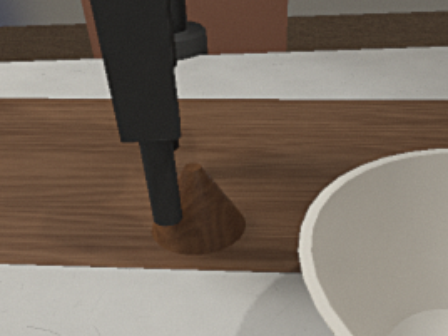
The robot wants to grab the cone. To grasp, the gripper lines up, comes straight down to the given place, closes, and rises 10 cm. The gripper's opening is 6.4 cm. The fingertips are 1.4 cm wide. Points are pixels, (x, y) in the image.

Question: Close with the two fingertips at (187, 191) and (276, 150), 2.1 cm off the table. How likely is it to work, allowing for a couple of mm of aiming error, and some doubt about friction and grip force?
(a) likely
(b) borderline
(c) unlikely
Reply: c
